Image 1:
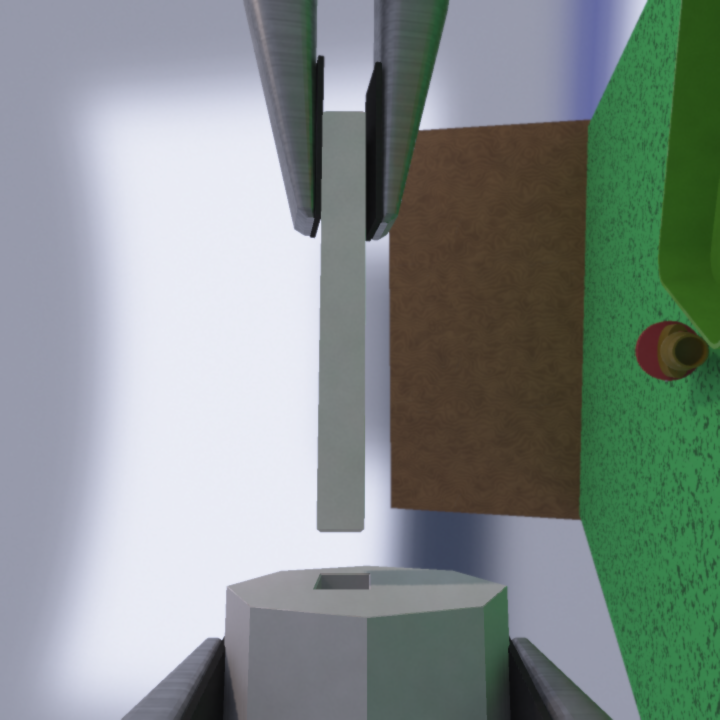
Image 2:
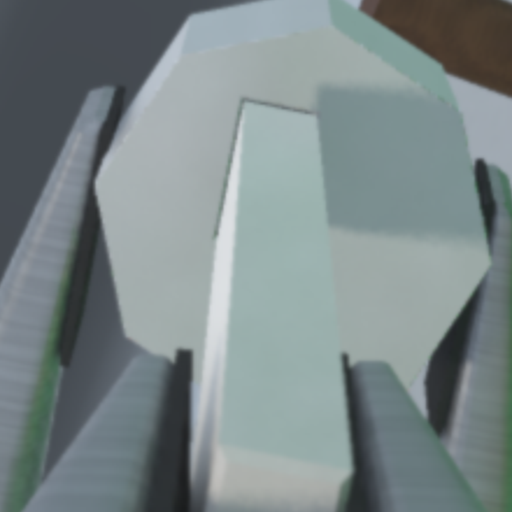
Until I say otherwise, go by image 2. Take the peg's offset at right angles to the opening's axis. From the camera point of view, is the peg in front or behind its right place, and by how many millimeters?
In front, 3 mm
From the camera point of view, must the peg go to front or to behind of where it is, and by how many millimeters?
To behind, 3 mm
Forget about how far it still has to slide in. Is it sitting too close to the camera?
Yes
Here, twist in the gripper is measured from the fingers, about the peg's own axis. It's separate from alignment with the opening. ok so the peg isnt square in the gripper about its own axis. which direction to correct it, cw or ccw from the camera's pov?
ccw
